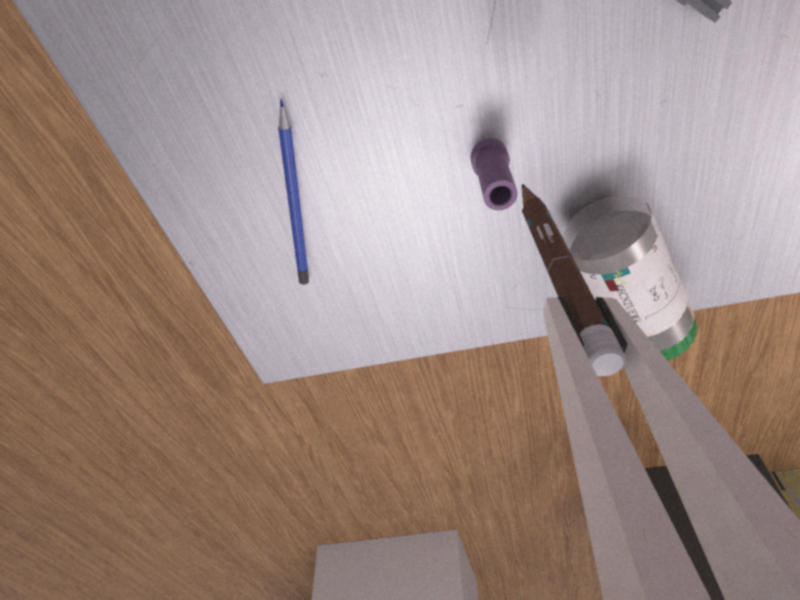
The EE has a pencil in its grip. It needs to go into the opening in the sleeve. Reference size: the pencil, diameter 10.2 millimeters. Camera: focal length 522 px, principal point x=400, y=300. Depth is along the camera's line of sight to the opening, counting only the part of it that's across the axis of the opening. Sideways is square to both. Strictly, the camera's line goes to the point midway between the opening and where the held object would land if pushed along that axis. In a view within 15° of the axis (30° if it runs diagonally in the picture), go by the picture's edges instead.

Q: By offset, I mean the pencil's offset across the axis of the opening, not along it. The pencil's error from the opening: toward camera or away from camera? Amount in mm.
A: Toward camera, 15 mm.
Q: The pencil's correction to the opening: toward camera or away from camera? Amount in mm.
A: Away from camera, 15 mm.
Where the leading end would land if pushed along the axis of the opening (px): x=514, y=162
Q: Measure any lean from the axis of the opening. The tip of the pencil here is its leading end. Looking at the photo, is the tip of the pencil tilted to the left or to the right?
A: To the left.
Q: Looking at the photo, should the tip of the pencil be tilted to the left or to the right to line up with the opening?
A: To the right.
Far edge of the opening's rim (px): x=503, y=204
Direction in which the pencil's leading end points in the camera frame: [0.00, -0.58, 0.81]
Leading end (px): x=522, y=184
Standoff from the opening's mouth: 22 mm
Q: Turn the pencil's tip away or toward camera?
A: toward
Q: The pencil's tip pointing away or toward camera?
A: away
